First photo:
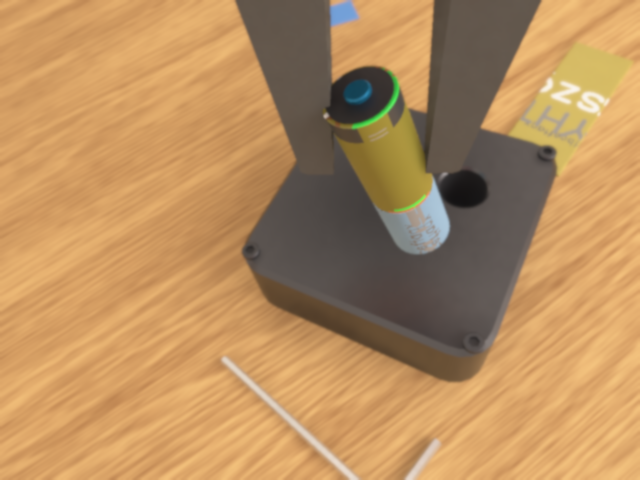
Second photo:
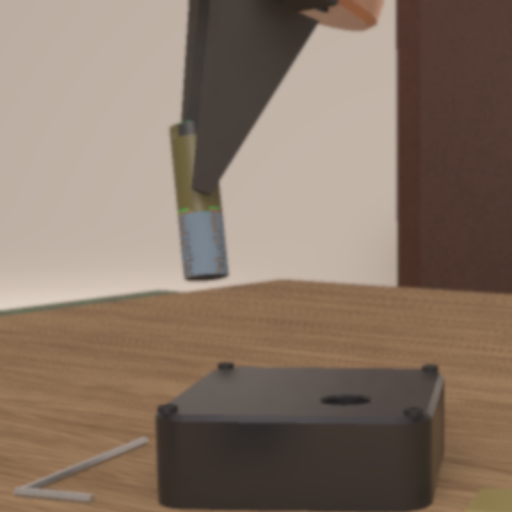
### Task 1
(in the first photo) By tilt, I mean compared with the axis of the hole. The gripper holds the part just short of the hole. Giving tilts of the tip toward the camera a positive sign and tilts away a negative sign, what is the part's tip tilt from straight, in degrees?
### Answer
-4°

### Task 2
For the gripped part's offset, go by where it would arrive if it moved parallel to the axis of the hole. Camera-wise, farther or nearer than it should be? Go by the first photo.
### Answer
Nearer

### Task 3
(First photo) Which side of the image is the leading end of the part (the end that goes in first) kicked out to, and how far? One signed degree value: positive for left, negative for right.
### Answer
-14°

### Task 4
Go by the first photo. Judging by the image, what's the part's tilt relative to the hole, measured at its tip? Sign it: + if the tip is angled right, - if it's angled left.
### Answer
14°

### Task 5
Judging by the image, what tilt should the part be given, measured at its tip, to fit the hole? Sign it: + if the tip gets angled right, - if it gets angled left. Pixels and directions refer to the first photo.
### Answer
-14°

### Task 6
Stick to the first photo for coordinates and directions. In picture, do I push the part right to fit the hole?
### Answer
Yes

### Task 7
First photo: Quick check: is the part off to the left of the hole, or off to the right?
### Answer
It's off to the left.

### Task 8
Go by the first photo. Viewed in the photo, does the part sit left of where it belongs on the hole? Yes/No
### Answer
Yes
